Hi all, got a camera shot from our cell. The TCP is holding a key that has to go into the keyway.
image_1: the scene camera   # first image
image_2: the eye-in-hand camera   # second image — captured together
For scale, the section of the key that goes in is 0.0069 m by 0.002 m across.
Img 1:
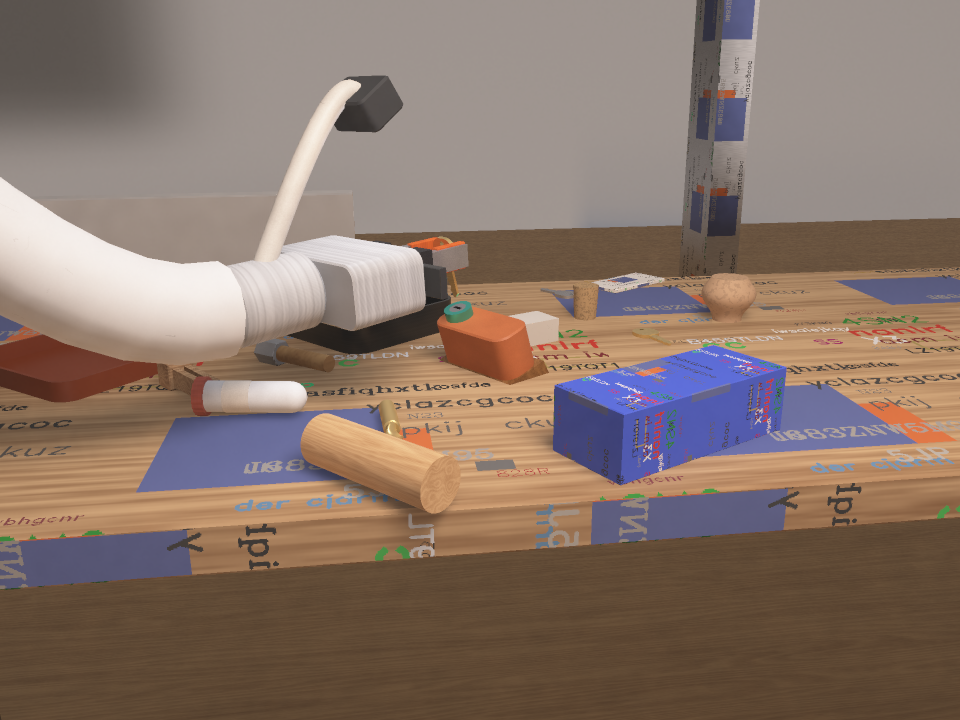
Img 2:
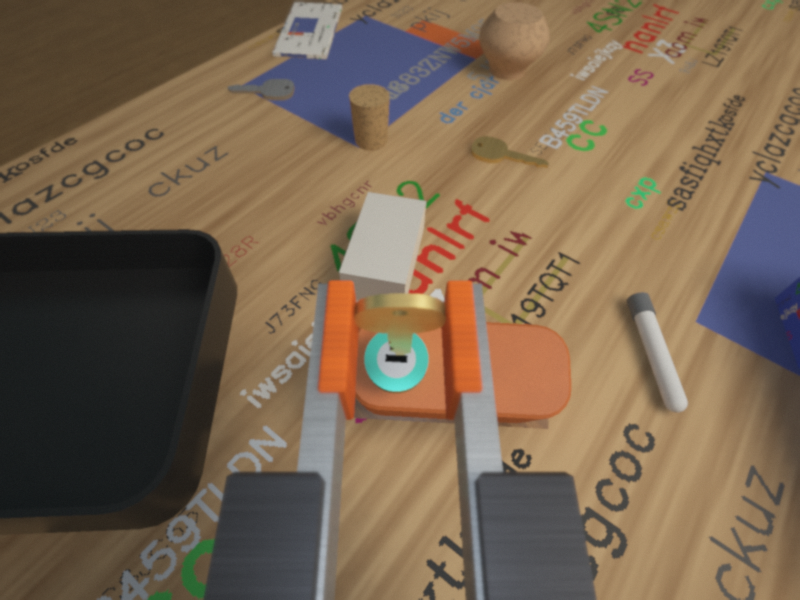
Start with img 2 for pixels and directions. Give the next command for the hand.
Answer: Swing the key's rear end 3° down in the image, pivoting on its tip. Twist it 3° clockwise, as seen from its rear end. Shift the key 0.0010 m left. Then push it straight in.
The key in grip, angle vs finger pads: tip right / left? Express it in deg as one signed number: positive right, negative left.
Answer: 0
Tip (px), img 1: [455, 296]
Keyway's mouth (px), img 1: [457, 307]
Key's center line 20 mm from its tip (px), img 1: [450, 272]
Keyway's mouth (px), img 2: [396, 358]
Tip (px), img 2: [399, 351]
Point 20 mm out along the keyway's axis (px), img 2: [396, 346]
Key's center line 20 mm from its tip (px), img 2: [399, 334]
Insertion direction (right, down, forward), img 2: [0.00, 0.30, 0.96]
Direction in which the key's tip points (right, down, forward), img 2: [0.00, 0.34, 0.94]
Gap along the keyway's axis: 0.0097 m
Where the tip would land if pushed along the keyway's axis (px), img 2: [399, 357]
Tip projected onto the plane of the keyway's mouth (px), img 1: [458, 307]
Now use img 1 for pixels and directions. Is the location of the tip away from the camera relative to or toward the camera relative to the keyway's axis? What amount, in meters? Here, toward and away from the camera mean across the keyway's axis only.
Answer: 0.0005 m toward
